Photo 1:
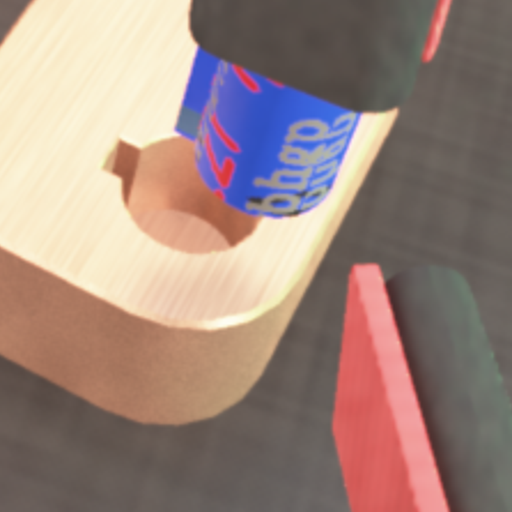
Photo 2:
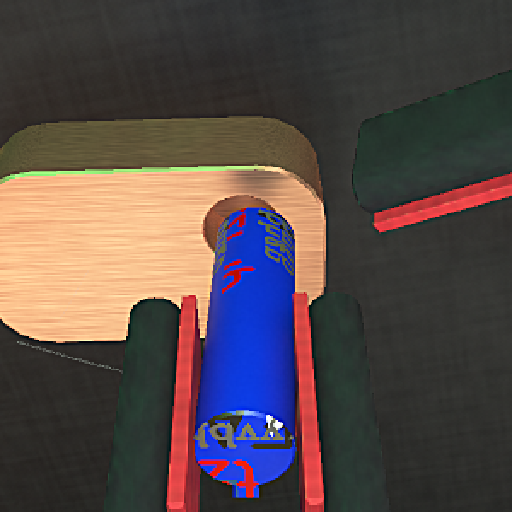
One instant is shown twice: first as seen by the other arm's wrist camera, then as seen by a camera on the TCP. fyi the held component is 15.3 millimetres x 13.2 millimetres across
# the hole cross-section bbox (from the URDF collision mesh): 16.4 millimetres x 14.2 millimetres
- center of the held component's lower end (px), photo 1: (264, 162)
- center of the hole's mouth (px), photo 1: (192, 191)
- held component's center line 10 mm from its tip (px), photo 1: (288, 93)
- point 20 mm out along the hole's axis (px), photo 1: (229, 65)
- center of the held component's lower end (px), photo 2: (255, 239)
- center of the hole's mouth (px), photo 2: (242, 229)
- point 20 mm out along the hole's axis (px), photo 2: (241, 295)
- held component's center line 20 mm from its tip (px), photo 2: (251, 311)
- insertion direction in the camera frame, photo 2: [-0.01, -0.51, 0.86]
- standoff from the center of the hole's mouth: 13 mm
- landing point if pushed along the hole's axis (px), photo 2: (255, 200)
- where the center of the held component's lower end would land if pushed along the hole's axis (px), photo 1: (238, 238)

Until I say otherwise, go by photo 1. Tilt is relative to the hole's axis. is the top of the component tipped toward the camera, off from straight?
no

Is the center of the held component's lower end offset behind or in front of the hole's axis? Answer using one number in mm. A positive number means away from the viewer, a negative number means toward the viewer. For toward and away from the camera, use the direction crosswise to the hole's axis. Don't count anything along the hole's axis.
-4

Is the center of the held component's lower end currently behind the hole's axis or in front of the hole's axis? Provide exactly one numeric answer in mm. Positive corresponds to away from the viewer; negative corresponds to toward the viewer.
-4

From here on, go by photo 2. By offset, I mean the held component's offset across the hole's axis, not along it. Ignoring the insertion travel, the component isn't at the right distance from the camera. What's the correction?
Move it farther from the camera.

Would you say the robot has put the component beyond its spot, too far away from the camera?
No
